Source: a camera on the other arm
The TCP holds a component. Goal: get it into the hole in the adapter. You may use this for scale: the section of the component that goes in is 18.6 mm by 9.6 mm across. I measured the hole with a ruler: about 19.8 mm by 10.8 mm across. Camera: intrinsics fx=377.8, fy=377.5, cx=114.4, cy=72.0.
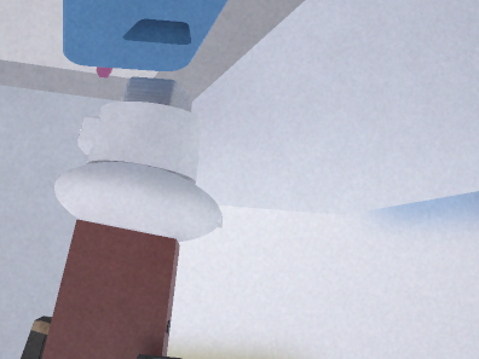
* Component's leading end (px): [155, 87]
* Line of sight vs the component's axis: 62.1°
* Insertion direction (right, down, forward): [0.01, -0.88, 0.48]
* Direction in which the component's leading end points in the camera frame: [0.21, -0.85, 0.48]
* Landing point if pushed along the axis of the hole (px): [153, 32]
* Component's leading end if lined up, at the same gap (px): [163, 86]
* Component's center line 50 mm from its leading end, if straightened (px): [165, 320]
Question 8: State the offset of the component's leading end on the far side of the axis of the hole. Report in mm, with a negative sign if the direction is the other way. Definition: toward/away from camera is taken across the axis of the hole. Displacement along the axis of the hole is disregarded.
0.1
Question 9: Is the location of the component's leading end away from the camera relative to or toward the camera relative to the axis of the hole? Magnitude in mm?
Away, 0.1 mm
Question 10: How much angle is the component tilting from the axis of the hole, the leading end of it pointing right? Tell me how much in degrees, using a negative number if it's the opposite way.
11.2
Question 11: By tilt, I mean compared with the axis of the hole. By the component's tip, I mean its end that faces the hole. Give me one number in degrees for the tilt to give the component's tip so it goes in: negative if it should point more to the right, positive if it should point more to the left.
+11.2°
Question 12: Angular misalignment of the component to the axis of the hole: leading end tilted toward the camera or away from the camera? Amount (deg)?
Away, 2.4°
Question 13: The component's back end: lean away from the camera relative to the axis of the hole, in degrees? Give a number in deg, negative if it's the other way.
-2.4
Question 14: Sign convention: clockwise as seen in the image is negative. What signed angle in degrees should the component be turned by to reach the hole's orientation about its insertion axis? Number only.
-20.3
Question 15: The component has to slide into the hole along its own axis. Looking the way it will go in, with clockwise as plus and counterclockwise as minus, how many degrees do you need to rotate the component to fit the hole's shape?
+20.3°
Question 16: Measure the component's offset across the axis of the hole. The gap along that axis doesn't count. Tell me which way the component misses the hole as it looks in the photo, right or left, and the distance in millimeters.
Left, 2.0 millimeters
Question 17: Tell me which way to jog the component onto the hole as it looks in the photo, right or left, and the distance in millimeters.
Right, 2.0 millimeters
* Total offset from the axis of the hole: 2.0 mm
